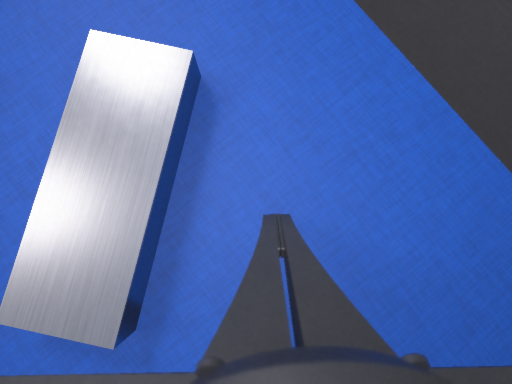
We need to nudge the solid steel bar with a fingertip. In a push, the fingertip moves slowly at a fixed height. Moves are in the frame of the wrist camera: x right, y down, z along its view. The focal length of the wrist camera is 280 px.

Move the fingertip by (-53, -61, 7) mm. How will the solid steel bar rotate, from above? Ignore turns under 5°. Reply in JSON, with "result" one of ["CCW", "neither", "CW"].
{"result": "CCW"}
